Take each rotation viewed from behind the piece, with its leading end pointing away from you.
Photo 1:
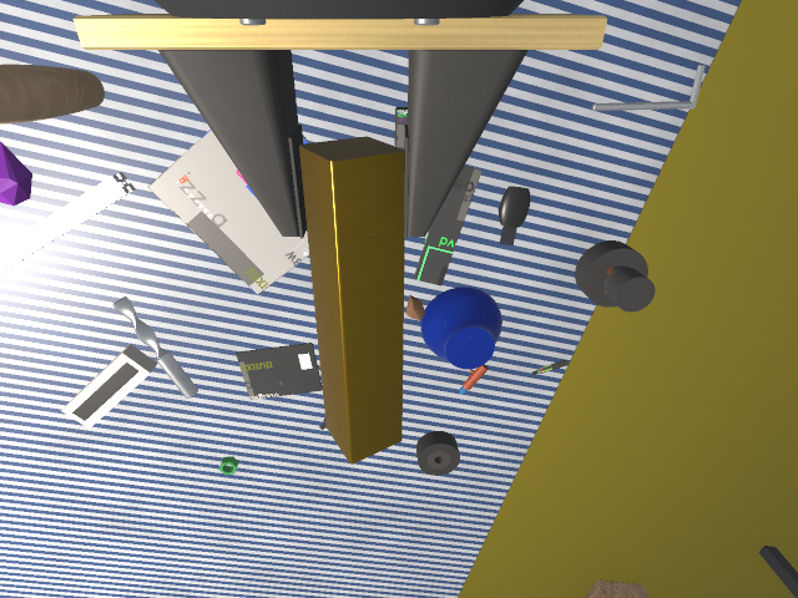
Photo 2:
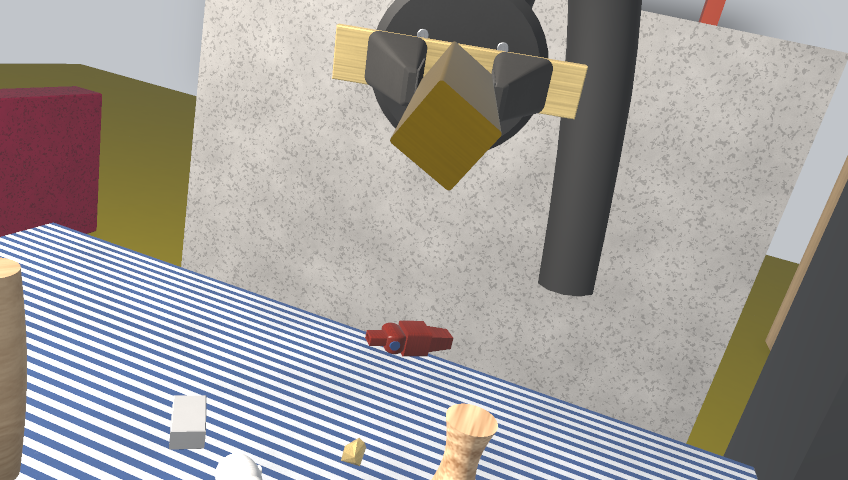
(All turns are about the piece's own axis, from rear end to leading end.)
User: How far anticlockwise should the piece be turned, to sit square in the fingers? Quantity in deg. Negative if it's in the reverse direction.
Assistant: -32
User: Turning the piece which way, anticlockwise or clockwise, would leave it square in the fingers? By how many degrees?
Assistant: clockwise, 32°
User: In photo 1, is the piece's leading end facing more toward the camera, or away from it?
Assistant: away
